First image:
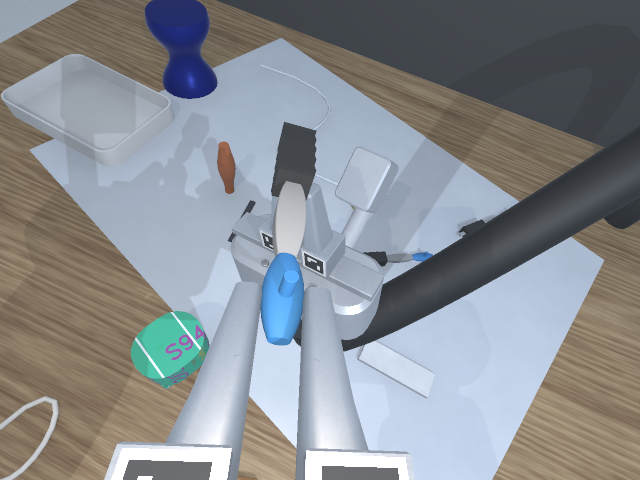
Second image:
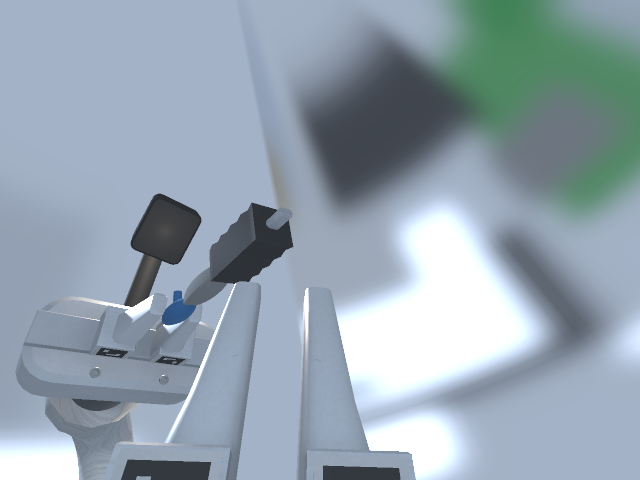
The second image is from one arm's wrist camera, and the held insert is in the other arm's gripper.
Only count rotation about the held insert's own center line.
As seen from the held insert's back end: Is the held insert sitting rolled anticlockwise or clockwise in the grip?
clockwise
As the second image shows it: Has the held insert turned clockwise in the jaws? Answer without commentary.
no
